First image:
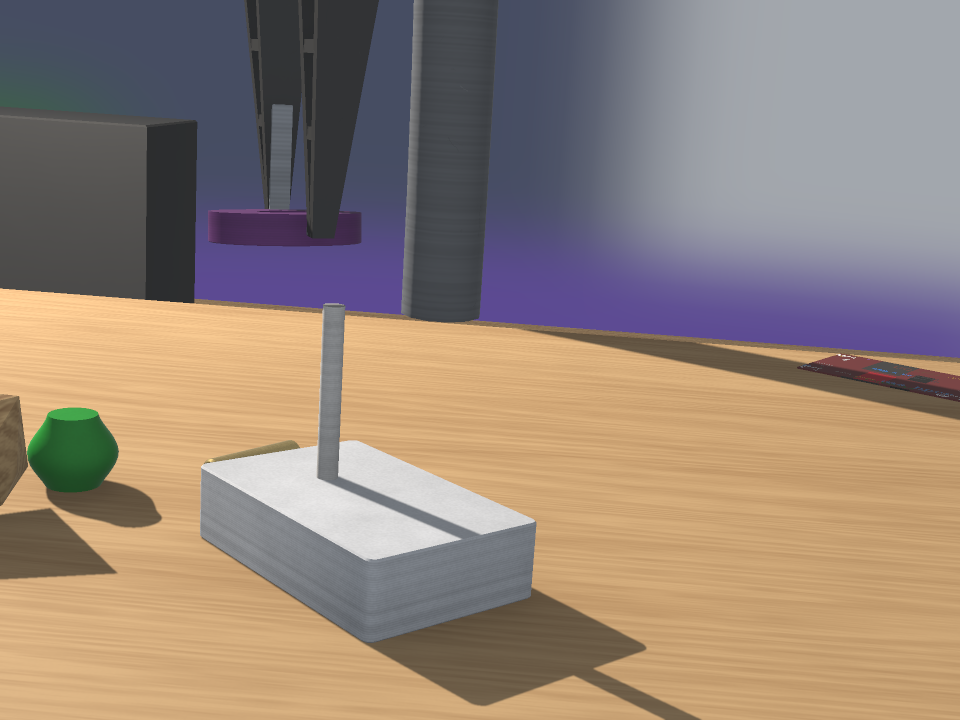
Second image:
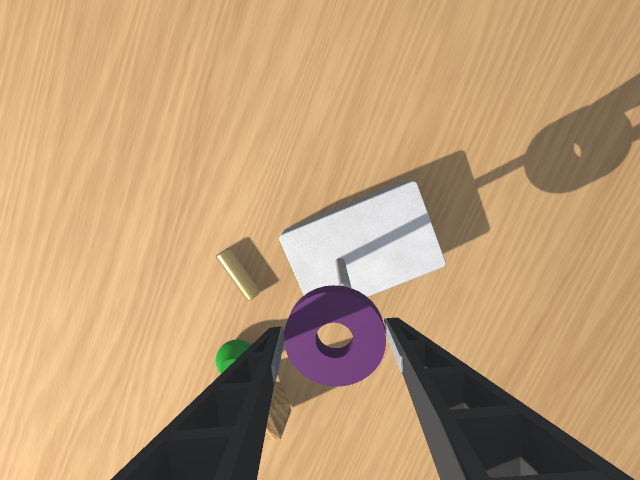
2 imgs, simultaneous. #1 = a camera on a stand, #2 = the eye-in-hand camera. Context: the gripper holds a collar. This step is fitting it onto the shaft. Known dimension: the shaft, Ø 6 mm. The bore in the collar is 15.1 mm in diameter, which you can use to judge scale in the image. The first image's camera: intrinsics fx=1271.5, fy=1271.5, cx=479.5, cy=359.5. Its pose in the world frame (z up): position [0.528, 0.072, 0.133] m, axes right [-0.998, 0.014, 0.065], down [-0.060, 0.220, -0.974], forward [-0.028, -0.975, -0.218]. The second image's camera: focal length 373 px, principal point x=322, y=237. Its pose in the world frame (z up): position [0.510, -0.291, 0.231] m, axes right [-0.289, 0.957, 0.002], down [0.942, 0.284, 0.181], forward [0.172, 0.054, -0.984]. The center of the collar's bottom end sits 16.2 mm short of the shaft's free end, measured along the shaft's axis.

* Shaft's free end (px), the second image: x=345, y=289
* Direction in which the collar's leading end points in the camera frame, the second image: [0.08, -0.20, 0.98]
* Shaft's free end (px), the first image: x=334, y=305
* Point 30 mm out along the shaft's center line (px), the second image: x=350, y=315
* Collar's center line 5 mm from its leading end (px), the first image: x=285, y=223
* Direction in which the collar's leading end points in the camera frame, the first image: [-0.02, 0.99, 0.14]
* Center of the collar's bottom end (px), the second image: x=335, y=331
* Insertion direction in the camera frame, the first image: [-0.06, 0.97, 0.22]
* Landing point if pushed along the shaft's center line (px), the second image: x=334, y=316
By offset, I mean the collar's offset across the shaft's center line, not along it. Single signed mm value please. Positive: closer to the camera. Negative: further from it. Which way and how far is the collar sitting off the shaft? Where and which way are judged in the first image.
-3
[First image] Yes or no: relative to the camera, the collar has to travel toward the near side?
Yes
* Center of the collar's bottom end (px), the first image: x=285, y=241
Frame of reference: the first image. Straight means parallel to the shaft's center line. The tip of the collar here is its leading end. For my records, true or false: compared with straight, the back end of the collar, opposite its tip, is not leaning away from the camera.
False
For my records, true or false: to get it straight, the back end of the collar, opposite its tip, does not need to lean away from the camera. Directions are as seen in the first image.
True
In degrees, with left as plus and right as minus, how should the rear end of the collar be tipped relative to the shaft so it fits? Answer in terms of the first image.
-2.2°
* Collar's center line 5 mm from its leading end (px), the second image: x=334, y=336
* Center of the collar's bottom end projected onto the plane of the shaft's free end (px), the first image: x=283, y=301
